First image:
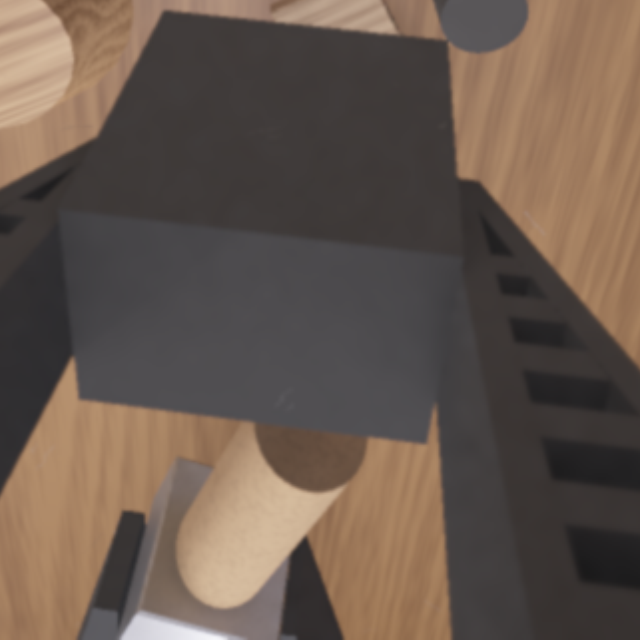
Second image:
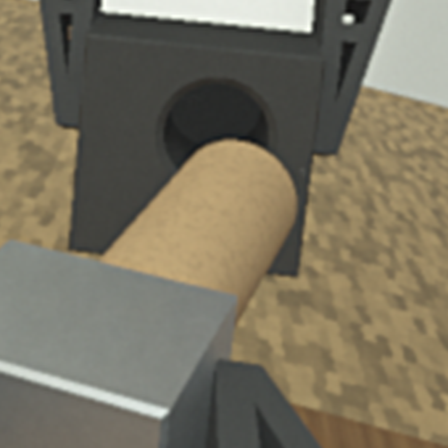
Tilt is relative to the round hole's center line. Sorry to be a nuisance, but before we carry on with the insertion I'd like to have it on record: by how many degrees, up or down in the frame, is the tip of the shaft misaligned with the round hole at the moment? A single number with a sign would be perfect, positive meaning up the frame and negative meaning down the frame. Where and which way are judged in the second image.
+6°
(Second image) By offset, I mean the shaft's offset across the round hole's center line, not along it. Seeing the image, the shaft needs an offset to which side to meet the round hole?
The left
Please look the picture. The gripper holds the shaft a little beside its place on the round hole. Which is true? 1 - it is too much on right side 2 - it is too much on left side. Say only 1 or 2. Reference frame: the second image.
1
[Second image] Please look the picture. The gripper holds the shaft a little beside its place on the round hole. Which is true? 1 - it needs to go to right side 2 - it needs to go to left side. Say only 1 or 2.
2
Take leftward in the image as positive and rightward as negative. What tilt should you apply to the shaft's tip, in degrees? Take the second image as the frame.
17°
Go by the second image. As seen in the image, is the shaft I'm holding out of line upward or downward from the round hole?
downward
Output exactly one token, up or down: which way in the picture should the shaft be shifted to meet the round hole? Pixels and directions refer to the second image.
up
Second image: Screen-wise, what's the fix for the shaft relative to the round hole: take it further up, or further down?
Take it further up on the screen.
